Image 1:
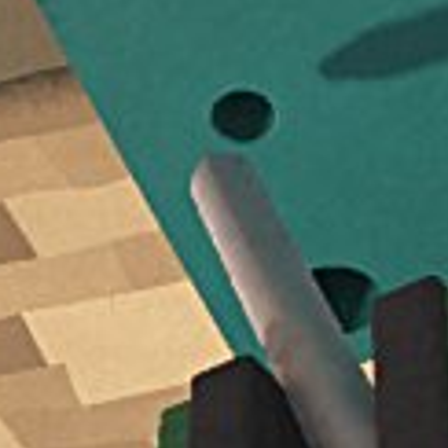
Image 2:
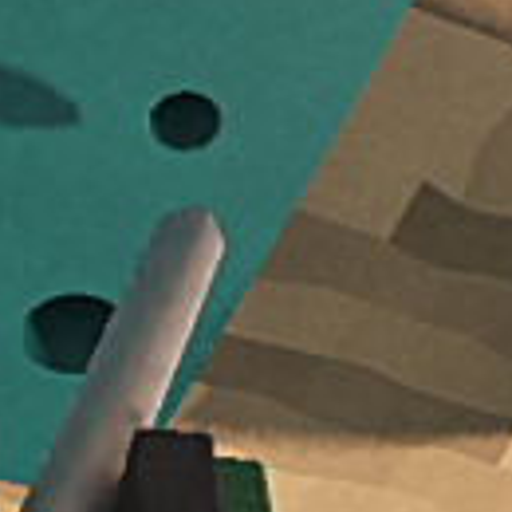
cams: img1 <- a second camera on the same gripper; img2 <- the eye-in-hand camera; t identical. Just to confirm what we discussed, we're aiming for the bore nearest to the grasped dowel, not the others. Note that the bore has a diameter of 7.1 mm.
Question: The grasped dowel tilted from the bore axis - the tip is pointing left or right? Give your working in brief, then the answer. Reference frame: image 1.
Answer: Tip at (214, 163)
30 mm back along its center line: (295, 324)
If it were straight, that would be at (198, 376)
The difference has a component of 93.0 px right
At about 11.29 px/mm, that's 93.0 / 11.29 = 8.2 mm
Its rear end leans asin(8.2 / 30) = 16° that way, so its tip points left
So: left

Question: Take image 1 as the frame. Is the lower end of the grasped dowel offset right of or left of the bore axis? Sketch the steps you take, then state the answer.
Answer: Tip at (214, 163), bore at (243, 117)
Gap along the axis ≈ 11.0 mm
Pushed straight in, it lands at (219, 100)
Its miss has a component of 25.8 px left
Scale that way ≈ 9.06 px/mm
Offset = 25.8 / 9.06 = 2.8 mm
So: left

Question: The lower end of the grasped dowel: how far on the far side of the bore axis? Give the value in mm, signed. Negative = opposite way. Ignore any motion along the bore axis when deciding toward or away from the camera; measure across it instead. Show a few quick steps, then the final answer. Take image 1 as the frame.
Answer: Image 1: tip at (214, 163), bore at (243, 117)
Image 2: tip at (197, 218), bore at (184, 122)
Let g be the gap along the axis, d the offset away from image 1's camera, and s the offset to the right in image 1
s ≈ -2.8 mm
In image 1 it looks 5.0 mm out along the axis: 0.61 g + 0.79 d + 0.01 s = 5.0
In image 2 it looks 9.3 mm out along the axis: 0.58 g - 0.47 d - 0.67 s = 9.3
Solving: g = 11.0 mm, d = -2.2 mm
So: -2.2

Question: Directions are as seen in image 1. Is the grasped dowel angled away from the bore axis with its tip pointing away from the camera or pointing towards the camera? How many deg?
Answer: away, 11°
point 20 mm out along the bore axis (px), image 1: (236, 239)
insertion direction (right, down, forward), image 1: [-0.03, -0.56, 0.83]
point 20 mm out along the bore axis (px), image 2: (203, 249)
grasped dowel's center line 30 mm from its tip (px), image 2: (110, 415)
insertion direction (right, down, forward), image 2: [-0.03, -0.56, 0.83]
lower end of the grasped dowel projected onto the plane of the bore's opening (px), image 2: (187, 151)

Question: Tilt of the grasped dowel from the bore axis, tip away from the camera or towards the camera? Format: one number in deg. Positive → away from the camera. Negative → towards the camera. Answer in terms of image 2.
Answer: 7

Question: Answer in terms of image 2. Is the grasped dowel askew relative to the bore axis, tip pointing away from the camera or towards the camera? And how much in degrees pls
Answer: away, 7°
